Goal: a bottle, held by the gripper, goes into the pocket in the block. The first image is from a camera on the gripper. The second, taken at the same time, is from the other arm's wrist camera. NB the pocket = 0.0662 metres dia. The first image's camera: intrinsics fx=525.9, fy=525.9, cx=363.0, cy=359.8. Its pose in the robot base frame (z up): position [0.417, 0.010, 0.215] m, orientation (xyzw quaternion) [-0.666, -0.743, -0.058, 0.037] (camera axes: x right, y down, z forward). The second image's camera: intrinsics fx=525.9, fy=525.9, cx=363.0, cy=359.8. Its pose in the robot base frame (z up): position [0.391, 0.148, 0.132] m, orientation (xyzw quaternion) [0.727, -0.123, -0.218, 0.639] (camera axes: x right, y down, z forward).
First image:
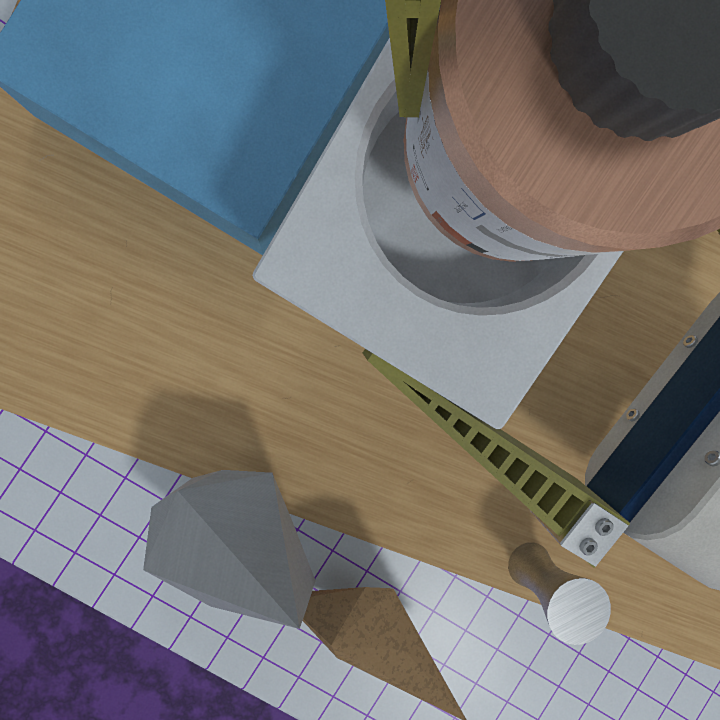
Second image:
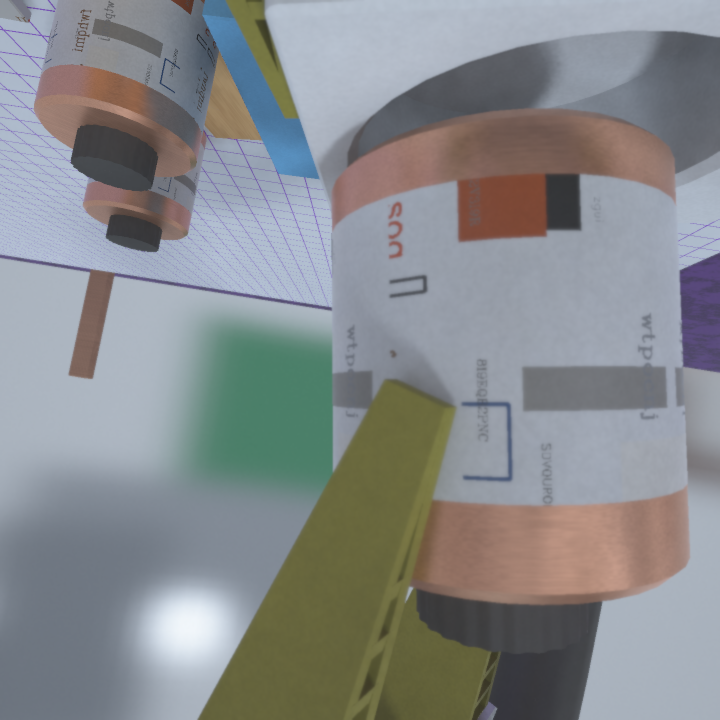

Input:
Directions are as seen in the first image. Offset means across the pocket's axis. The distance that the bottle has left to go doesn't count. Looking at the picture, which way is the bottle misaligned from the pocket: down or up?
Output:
Up
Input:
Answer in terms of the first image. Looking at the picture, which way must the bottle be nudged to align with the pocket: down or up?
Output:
Down
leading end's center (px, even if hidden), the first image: (517, 145)
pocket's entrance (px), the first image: (489, 180)
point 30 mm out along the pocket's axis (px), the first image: (524, 153)
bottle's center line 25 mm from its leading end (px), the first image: (553, 114)
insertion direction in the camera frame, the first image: [0.00, -0.16, 0.99]
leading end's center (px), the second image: (490, 186)
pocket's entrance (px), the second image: (541, 161)
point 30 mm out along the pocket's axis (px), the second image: (545, 326)
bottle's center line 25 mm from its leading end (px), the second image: (493, 324)
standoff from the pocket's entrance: 4.5 mm
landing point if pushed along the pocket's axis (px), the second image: (489, 161)
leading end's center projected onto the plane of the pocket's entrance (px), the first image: (512, 149)
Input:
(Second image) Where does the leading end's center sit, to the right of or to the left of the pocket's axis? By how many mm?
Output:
8.9 mm left
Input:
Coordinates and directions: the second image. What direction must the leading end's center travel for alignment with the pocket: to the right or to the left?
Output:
right
